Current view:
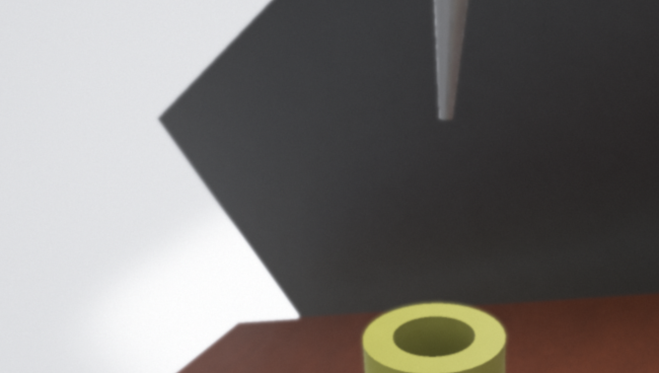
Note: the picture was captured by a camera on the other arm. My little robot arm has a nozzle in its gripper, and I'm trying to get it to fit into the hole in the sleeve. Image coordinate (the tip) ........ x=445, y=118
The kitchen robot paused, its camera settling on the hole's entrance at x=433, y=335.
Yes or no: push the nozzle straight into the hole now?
No. Swing the nozzle's back end 3.9° left, pivoting on its tip. Move the nozzle 2.8 mm left and 4.8 mm toward the camera. Then slide it straight in.
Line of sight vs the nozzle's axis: 78.6°
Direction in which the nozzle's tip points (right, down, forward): [-0.03, 0.94, 0.34]
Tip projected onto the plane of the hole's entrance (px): x=450, y=320
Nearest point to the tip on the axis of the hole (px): x=426, y=126
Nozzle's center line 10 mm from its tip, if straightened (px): x=444, y=50
